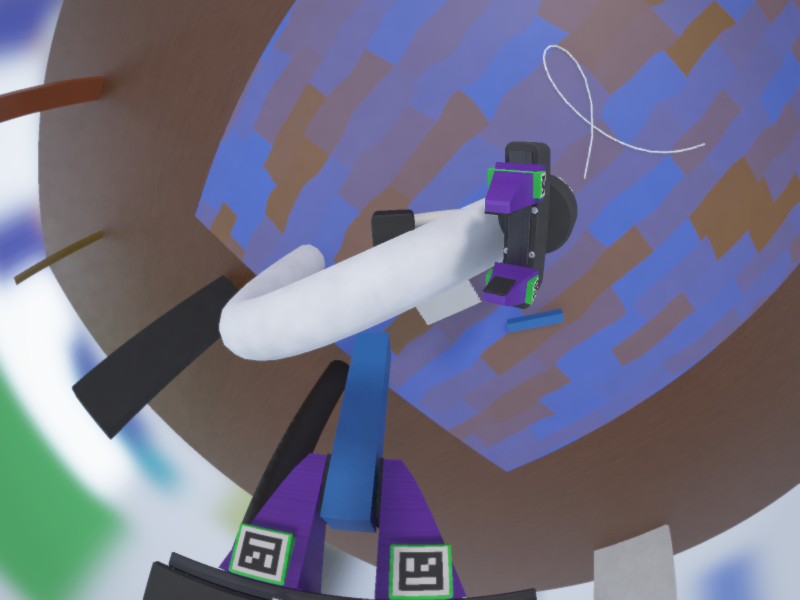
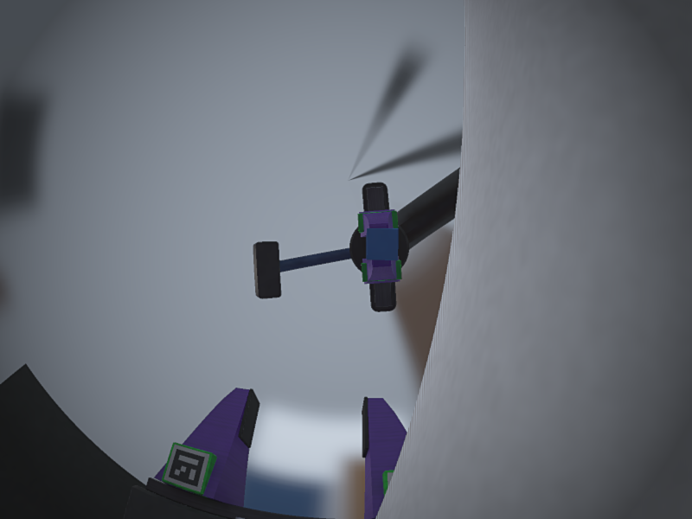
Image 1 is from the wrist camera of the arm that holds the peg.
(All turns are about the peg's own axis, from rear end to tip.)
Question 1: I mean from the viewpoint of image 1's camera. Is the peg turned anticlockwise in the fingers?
Yes
